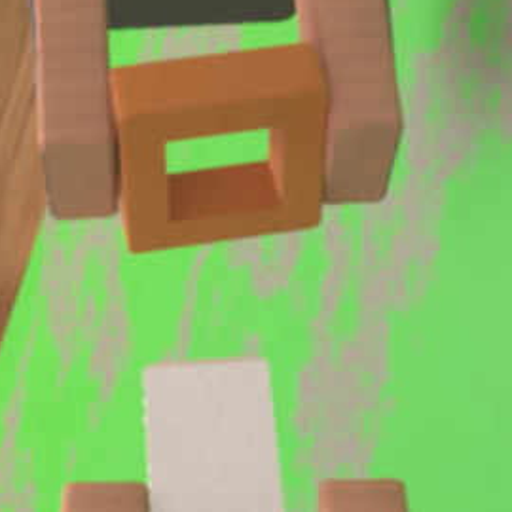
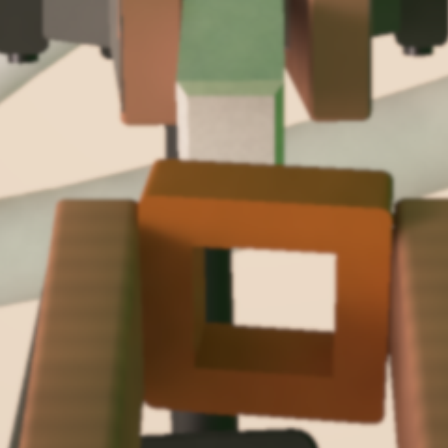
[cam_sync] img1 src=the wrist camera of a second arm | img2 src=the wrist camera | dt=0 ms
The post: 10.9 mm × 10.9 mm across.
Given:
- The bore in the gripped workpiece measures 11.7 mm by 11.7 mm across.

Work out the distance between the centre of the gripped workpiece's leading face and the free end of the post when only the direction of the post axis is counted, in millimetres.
23.9 mm

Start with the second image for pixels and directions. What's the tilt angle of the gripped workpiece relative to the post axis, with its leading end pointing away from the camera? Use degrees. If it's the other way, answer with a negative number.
8

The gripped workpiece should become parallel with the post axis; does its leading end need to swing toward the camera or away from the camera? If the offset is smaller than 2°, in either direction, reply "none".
Toward

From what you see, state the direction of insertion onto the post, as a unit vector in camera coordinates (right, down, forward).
[0.01, -0.47, 0.88]

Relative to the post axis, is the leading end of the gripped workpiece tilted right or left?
Right

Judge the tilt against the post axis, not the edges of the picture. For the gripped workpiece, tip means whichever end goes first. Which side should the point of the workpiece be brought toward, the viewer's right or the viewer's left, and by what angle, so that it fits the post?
The viewer's left, 6°

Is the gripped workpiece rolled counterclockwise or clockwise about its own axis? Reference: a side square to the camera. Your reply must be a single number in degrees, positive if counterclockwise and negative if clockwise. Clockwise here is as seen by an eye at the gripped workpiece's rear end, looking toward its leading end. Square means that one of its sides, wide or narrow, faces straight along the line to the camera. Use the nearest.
9

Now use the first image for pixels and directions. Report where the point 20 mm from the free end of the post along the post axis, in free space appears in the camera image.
(188, 197)

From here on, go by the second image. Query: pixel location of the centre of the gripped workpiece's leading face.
(271, 268)

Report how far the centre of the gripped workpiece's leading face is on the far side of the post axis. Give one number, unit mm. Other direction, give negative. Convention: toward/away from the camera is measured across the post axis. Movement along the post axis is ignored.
-2.3

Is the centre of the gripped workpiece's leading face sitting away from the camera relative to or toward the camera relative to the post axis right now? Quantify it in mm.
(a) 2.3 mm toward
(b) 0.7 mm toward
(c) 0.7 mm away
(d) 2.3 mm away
a

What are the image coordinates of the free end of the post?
(231, 132)

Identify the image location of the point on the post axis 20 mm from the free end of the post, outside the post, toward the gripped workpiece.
(227, 260)

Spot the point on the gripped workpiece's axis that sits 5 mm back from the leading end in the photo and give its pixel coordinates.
(265, 300)

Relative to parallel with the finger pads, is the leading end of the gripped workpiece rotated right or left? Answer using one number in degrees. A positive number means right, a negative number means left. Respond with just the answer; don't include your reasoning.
6

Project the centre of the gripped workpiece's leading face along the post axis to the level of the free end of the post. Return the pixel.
(270, 113)

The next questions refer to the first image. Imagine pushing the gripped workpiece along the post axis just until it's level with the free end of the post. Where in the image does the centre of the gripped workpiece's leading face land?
(247, 390)

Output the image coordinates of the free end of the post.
(203, 381)

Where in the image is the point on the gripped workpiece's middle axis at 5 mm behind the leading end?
(216, 140)

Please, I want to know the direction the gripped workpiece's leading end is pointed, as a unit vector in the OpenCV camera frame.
[0.19, 0.72, -0.66]

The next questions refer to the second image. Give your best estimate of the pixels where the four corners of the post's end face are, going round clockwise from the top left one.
(186, 96), (273, 96), (274, 167), (189, 167)

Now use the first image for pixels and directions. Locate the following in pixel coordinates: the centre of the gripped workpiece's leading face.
(225, 175)

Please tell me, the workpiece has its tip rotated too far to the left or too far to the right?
Too far to the right.

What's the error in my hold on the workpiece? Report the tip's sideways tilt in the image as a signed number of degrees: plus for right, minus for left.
7°

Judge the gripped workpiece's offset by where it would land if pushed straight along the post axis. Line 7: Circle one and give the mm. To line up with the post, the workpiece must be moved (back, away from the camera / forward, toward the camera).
Forward, toward the camera, 2.5 mm
